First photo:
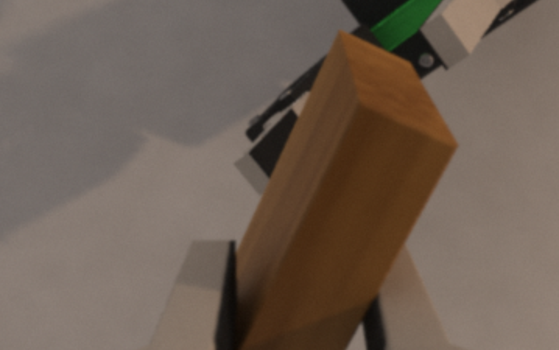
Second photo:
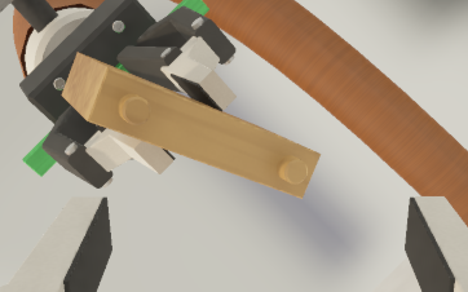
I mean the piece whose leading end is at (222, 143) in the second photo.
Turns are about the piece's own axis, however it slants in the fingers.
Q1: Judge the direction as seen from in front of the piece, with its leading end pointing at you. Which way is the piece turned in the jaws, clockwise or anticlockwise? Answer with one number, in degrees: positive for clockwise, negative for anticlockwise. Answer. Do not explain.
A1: -24
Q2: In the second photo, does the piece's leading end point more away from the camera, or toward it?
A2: Toward
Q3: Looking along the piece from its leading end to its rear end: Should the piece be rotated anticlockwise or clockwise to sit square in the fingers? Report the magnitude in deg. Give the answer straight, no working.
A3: Clockwise, 24°
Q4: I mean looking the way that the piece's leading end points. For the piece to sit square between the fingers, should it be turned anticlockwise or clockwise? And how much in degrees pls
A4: Anticlockwise, 24°
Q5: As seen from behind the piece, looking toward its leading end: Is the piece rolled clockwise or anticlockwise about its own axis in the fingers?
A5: Clockwise
